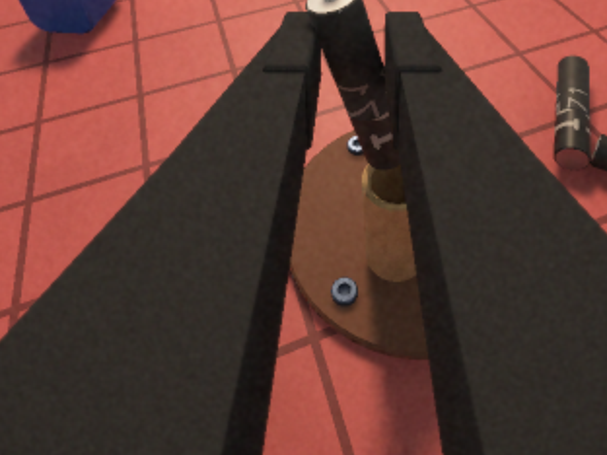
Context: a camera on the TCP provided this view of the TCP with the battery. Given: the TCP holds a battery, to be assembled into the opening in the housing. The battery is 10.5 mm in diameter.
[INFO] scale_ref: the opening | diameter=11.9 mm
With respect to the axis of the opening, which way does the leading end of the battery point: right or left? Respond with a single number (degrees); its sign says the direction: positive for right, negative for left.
+13
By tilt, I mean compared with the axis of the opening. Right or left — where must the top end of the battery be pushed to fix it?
It must be pushed to the right.
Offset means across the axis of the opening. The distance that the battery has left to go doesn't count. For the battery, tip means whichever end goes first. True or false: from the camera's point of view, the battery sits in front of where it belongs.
False
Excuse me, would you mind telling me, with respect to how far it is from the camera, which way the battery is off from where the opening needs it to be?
Too far from the camera
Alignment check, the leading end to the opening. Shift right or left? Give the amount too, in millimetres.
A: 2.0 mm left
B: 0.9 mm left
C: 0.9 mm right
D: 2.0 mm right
D
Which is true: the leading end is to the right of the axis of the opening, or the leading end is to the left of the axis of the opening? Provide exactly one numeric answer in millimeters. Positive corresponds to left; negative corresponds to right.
+2.0
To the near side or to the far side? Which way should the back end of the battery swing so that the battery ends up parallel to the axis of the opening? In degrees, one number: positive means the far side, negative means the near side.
-1
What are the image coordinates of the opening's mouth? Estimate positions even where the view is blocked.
[396, 179]
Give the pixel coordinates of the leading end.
[387, 152]
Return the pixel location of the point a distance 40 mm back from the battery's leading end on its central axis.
[338, 14]
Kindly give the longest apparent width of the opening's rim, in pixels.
52 px
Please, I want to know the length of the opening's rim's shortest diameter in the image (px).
43 px
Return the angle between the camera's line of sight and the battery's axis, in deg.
42 degrees
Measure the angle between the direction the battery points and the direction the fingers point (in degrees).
74 degrees
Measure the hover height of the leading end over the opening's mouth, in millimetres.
3.8 mm
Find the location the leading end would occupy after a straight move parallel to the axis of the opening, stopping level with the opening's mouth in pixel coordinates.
[387, 163]
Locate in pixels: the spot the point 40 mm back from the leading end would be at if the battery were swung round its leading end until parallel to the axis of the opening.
[386, 12]
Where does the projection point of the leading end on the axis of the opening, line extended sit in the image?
[396, 169]
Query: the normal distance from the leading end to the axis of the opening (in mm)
5.1 mm
